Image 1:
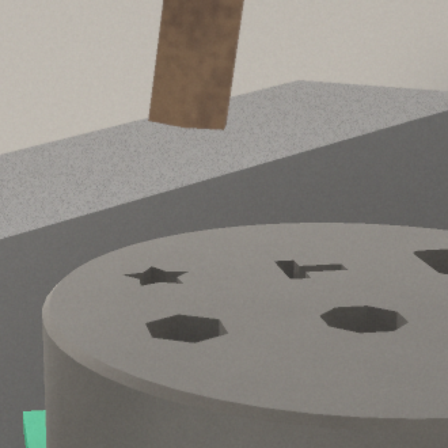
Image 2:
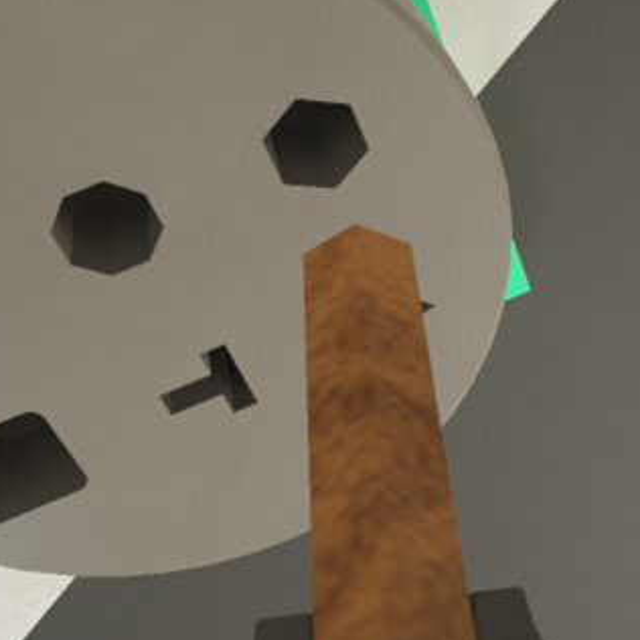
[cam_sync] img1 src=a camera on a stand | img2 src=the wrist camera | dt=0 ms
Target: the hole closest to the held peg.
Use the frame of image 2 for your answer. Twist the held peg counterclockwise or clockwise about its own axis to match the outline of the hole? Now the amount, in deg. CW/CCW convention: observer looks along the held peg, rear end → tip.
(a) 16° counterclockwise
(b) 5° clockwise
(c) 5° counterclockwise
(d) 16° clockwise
a
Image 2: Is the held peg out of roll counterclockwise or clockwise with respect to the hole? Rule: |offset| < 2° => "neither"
Clockwise
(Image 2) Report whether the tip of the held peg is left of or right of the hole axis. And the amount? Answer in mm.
Right, 0.1 mm
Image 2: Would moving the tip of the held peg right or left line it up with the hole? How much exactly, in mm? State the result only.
Left, 0.1 mm
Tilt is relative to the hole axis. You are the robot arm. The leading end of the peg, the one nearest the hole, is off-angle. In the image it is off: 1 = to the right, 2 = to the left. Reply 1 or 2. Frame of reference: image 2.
1
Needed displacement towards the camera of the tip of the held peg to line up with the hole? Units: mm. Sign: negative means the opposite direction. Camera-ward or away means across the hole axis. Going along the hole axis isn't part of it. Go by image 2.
+0.2
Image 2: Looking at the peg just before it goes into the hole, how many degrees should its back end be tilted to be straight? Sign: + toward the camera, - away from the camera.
+3°
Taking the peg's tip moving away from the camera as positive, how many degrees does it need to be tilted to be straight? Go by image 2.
3°
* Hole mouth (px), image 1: [186, 328]
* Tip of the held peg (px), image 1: [187, 123]
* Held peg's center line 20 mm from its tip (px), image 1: [200, 26]
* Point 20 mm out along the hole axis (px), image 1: [187, 241]
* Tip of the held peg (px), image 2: [359, 274]
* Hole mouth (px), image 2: [316, 144]
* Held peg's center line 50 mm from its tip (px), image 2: [384, 532]
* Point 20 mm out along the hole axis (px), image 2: [332, 194]
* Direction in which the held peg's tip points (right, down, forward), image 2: [-0.14, -0.58, 0.80]
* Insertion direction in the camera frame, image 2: [-0.26, -0.50, 0.83]
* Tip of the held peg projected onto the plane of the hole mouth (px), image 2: [317, 145]
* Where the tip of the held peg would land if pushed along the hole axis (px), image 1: [185, 327]
